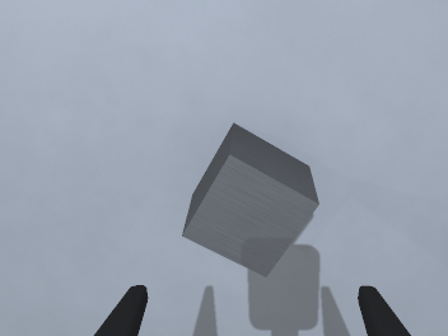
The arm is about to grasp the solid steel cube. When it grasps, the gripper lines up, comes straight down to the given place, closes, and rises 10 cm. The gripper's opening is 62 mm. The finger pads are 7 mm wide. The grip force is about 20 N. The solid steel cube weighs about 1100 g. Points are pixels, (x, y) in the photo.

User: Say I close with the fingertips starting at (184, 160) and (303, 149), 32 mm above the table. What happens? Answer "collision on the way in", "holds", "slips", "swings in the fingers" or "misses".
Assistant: slips
